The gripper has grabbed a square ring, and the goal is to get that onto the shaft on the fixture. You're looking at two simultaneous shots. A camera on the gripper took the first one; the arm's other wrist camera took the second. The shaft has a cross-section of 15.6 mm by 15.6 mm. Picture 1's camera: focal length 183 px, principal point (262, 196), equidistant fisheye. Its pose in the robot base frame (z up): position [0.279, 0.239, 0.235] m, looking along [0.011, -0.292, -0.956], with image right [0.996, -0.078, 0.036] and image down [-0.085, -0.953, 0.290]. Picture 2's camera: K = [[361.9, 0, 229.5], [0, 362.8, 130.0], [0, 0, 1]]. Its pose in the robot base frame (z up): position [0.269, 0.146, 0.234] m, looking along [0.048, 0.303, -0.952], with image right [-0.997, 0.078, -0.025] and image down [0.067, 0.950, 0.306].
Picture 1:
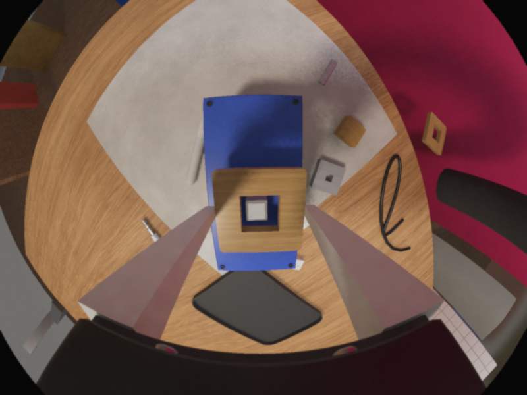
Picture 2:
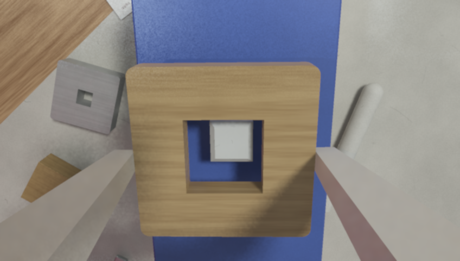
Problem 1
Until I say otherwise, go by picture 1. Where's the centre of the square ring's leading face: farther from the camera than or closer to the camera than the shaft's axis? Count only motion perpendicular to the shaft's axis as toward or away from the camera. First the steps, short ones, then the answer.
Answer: Picture 1: leading end at (259, 209), shaft at (256, 211)
Picture 2: leading end at (224, 148), shaft at (231, 143)
Let g be the gap along the axis, d the offset away from picture 1's camera, and s the offset to the right in picture 1
s ≈ 2.4 mm
In picture 1 it looks -1.5 mm out along the axis: 0.37 g + 0.93 d - 0.02 s = -1.5
In picture 2 it looks 1.8 mm out along the axis: 0.34 g - 0.94 d + 0.08 s = 1.8
Solving: g = 0.2 mm, d = -1.6 mm
Final answer: closer

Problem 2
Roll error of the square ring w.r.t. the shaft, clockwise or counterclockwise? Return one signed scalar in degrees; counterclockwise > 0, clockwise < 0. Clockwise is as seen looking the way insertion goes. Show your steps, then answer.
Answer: Across its leading end, its midline runs from (218, 210) to (301, 208)
Matched to the shaft, that would run from (218, 210) to (301, 208)
So it's rolled about 0°
Final answer: 0

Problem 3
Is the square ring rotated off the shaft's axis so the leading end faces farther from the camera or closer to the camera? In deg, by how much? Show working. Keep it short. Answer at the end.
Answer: If it were straight, the square ring would be seen about 21° from end-on
It's seen about 21° from end-on
Its back end leans 21 - 21 = 0°
Final answer: 0°
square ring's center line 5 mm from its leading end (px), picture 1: (260, 211)
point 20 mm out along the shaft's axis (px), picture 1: (256, 223)
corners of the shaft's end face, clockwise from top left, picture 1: (248, 203), (264, 203), (265, 218), (248, 219)
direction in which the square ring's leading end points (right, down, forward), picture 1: [-0.04, -0.29, 0.96]
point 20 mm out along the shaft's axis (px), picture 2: (230, 165)
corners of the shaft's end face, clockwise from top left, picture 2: (214, 127), (248, 127), (248, 158), (215, 158)
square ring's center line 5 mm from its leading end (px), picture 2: (224, 153)
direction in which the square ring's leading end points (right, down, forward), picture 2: [0.03, -0.30, 0.95]
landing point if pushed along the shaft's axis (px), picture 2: (225, 147)
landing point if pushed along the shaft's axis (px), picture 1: (259, 209)
